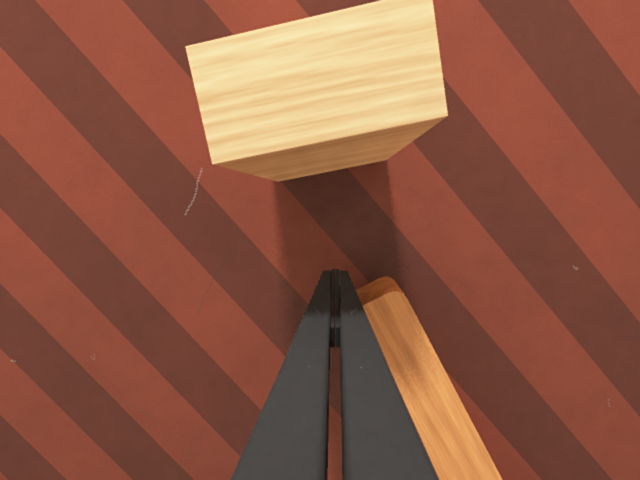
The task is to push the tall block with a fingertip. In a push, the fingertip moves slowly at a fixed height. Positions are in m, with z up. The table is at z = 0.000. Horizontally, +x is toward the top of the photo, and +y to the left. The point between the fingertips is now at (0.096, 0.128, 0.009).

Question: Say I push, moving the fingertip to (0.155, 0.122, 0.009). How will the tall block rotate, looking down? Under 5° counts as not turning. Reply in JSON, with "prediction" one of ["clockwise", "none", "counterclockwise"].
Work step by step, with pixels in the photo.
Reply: The push goes from (335, 277) to (352, 119).
In the photo, it goes mostly up.
The center of mass is at (323, 124). Projected to the push's height, it's at (325, 140).
The push's line passes right of the center of mass.
Pushing up, right of the center of mass, turns it counterclockwise.
Answer: {"prediction": "counterclockwise"}

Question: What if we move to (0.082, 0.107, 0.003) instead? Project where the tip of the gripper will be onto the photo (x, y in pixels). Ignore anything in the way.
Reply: (383, 306)

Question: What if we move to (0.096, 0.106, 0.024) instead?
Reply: (400, 288)

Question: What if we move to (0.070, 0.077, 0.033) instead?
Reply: (493, 376)

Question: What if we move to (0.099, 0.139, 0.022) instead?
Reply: (301, 276)
